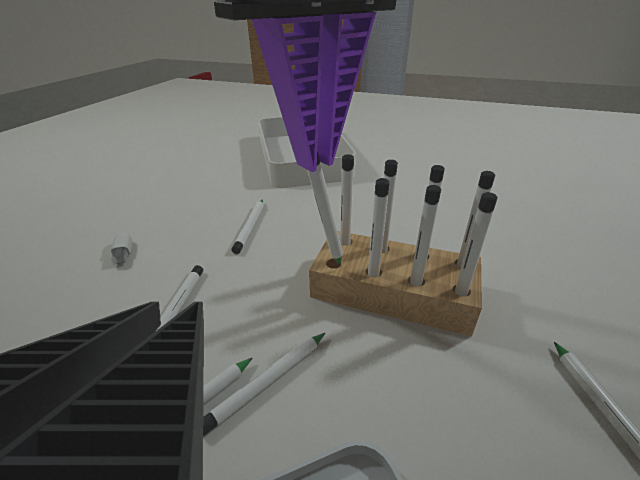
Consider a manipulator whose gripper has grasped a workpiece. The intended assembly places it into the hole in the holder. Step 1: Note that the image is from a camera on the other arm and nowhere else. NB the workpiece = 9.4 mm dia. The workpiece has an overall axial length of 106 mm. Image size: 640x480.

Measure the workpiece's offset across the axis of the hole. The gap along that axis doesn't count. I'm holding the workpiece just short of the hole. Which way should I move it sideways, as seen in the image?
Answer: Left.
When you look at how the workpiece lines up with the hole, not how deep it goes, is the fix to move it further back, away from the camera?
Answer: Yes
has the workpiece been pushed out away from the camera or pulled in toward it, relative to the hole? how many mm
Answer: pulled in toward the camera, 8 mm
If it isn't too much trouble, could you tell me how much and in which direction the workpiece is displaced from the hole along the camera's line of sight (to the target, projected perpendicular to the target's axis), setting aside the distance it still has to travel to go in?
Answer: 8 mm toward the camera
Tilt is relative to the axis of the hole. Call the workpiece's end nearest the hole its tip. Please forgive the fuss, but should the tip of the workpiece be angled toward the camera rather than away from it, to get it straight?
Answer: Yes
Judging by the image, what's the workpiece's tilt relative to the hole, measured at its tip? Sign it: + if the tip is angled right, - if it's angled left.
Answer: 11°
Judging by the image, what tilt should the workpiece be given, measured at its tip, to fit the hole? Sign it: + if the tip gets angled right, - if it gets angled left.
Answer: -11°
